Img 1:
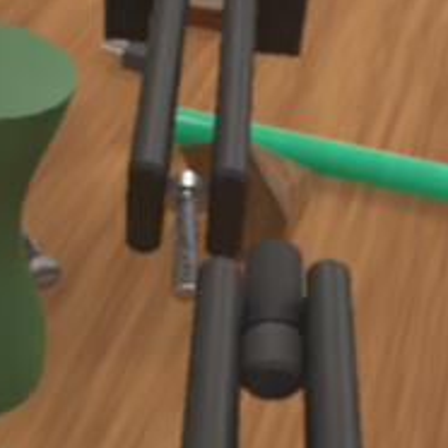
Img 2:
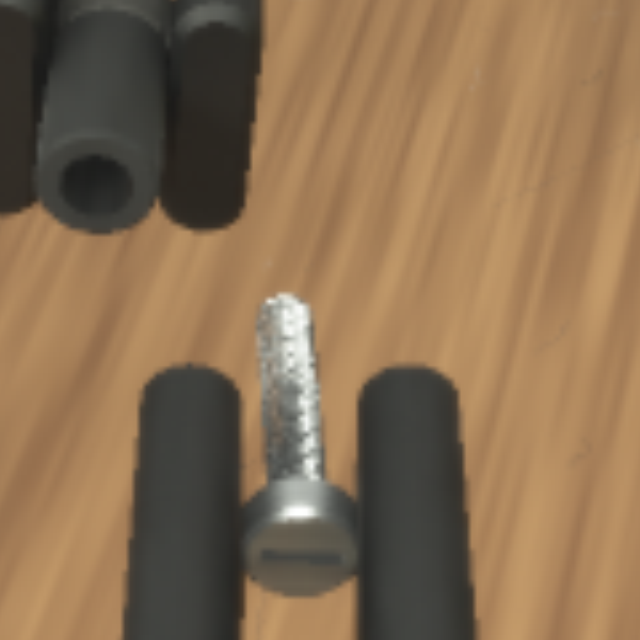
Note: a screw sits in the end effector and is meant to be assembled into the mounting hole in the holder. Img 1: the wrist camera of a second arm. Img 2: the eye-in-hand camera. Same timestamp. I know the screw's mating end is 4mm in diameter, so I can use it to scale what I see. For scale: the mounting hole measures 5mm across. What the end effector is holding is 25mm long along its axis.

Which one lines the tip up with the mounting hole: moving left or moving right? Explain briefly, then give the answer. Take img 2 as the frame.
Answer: Tip at (284, 316), mounting hole at (96, 186)
Gap along the axis ≈ 0.8 mm
Pushed straight in, it lands at (284, 309)
Its miss has a component of 195.0 px right
Scale that way ≈ 14.61 px/mm
Offset = 195.0 / 14.61 = 13.3 mm
Final answer: left

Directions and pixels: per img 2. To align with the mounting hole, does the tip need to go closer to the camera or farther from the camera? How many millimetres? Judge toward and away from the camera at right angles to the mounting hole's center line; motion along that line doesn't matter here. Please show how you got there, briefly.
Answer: Img 2: tip at (284, 316), mounting hole at (96, 186)
Img 1: tip at (184, 294), mounting hole at (274, 257)
Let g be the gap along the axis, d the offset away from img 2's camera, and s the offset to the right in img 2
s ≈ 13.3 mm
In img 2 it looks 7.5 mm out along the axis: 0.58 g + 0.82 d - 0.06 s = 7.5
In img 1 it looks -5.9 mm out along the axis: 0.71 g - 0.71 d + 0.02 s = -5.9
Solving: g = 0.8 mm, d = 9.5 mm
Final answer: 9.5 mm closer

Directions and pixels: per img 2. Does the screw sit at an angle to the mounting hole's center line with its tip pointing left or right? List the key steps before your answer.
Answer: Tip at (284, 316)
20 mm back along its center line: (298, 508)
If it were straight, that would be at (282, 510)
The difference has a component of 15.6 px right
At about 15.8 px/mm, that's 15.6 / 15.8 = 1.0 mm
Its tail end leans asin(1.0 / 20) = 3° that way, so its tip points left
Final answer: left
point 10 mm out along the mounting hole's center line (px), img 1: (274, 211)
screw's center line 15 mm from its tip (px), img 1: (186, 227)
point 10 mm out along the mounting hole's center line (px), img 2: (86, 275)
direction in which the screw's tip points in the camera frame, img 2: [-0.04, -0.61, 0.79]
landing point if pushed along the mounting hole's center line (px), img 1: (184, 298)

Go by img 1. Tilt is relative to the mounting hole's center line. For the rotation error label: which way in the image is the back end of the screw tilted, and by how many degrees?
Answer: Left, 3°

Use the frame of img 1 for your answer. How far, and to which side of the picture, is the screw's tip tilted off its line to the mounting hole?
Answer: 3° to the right
